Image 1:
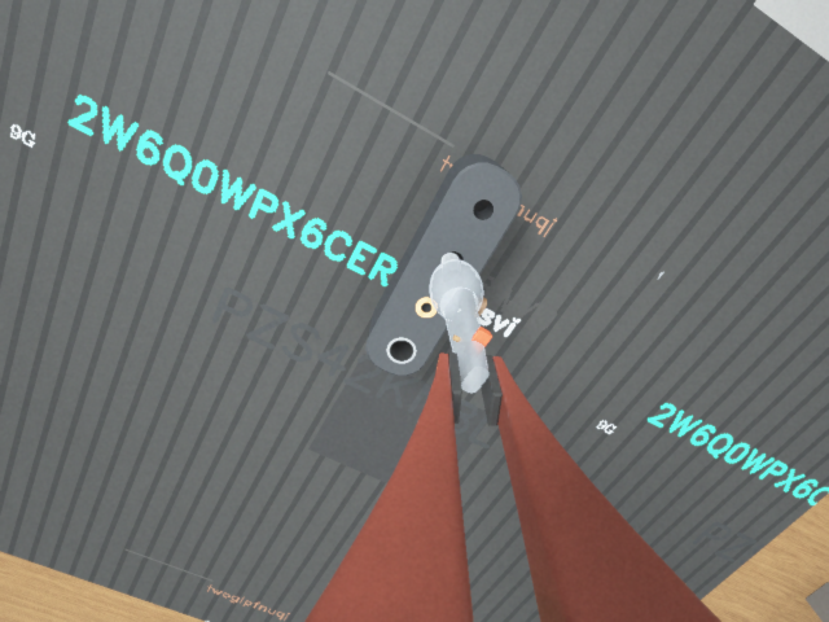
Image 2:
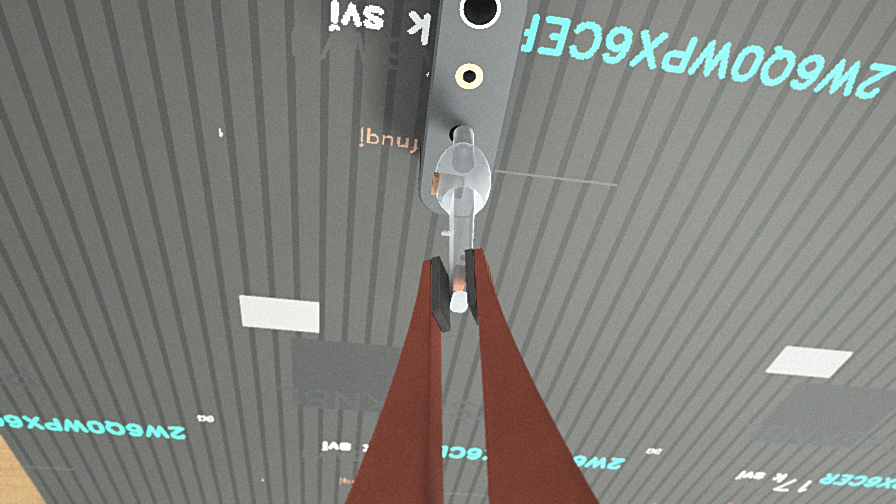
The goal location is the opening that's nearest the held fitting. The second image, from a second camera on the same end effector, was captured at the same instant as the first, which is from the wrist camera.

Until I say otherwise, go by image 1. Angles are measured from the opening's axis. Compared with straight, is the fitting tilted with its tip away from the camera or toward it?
It's tilted with its tip toward the camera.
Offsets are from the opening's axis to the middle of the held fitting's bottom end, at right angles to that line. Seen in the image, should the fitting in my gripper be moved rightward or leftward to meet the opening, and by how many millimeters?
Rightward, 1 mm
